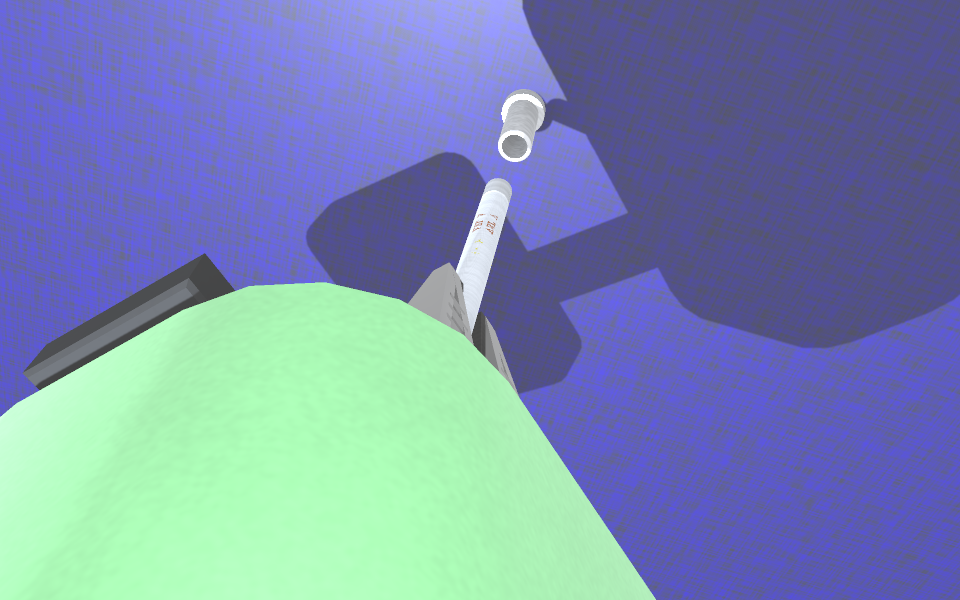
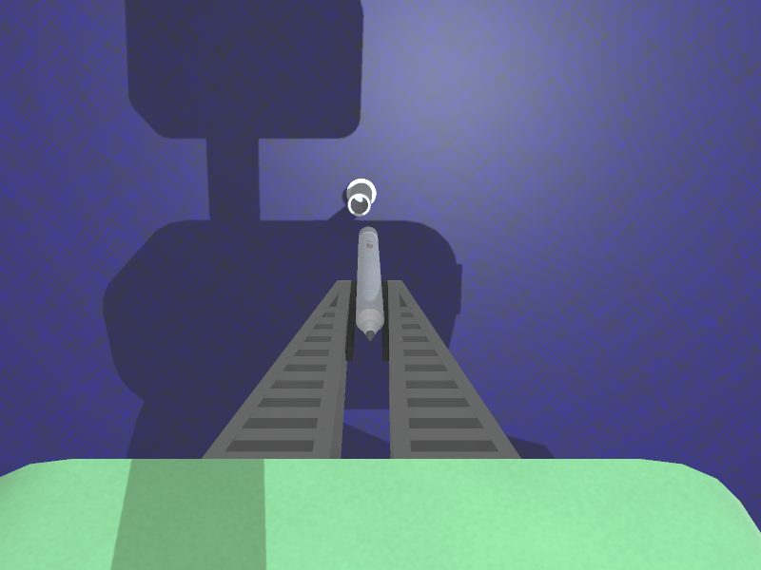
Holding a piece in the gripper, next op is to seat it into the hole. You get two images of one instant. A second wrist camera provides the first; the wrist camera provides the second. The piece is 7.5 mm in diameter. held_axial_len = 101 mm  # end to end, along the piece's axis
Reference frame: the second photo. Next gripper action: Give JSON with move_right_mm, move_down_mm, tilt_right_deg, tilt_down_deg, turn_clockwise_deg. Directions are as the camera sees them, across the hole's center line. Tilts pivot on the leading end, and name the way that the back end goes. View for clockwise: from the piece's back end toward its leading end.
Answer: {"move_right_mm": -5.1, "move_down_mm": -3.1, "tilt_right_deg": -2, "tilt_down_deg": 0, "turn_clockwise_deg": 0}

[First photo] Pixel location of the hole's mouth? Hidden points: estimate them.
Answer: (514, 146)

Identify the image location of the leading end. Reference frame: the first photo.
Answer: (499, 189)

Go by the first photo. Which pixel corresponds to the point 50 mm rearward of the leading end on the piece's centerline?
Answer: (470, 280)

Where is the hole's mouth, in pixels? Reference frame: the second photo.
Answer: (359, 205)

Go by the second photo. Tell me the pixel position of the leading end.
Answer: (368, 235)

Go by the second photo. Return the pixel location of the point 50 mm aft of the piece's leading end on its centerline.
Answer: (368, 274)

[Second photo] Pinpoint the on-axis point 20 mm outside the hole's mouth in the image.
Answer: (357, 214)

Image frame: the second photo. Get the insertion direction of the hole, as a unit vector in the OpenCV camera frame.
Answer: [0.00, -0.33, 0.94]

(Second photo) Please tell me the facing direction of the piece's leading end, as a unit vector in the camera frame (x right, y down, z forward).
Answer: [-0.02, -0.33, 0.94]

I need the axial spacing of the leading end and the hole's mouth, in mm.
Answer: 43.6 mm

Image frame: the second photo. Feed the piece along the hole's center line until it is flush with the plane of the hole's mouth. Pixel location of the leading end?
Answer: (370, 211)

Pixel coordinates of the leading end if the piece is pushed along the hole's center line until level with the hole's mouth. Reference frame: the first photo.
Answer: (515, 129)

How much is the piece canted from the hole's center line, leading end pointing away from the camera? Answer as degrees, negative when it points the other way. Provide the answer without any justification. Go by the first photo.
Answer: 1
